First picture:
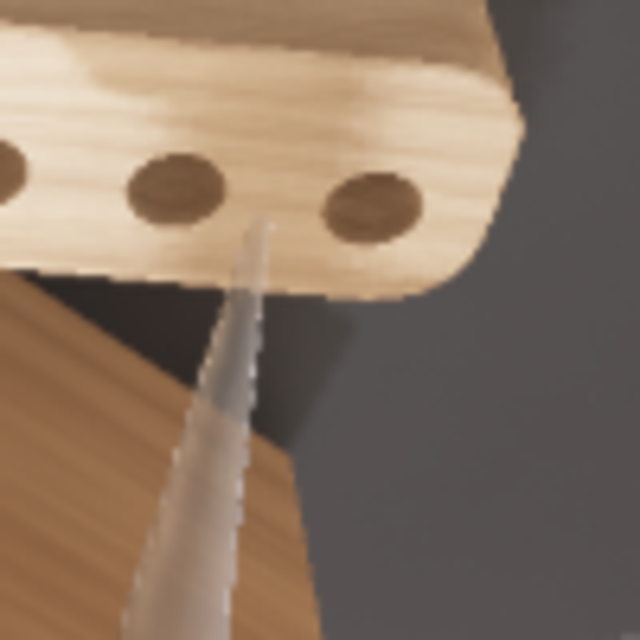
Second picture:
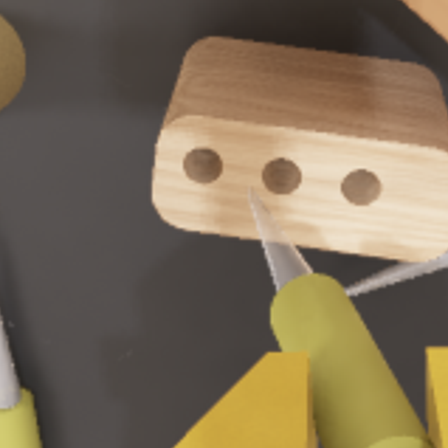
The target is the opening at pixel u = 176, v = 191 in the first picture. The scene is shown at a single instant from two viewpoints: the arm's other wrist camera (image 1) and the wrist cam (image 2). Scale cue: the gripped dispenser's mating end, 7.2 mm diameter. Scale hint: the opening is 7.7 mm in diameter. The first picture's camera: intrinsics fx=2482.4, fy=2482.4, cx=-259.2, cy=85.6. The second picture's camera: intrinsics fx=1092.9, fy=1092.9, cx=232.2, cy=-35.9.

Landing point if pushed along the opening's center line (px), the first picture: (254, 182)
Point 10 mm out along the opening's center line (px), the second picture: (280, 202)
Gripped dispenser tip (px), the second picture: (249, 190)
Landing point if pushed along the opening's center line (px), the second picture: (251, 180)
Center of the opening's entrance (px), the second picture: (281, 176)
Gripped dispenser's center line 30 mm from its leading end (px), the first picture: (193, 538)
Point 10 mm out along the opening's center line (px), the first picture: (189, 284)
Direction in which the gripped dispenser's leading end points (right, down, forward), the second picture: [-0.19, -0.22, 0.96]

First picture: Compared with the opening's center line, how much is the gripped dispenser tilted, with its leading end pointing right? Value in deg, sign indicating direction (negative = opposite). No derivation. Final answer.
15.6

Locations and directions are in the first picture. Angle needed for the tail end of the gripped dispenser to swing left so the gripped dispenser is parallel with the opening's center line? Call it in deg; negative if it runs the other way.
-15.6
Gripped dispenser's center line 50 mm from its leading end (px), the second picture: (321, 335)
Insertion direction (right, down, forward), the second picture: [0.07, -0.27, 0.96]
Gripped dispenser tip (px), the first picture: (261, 219)

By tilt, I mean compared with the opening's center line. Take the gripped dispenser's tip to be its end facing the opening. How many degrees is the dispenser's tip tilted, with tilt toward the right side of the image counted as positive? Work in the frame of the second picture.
-14.9°

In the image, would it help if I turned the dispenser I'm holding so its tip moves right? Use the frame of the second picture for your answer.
Yes
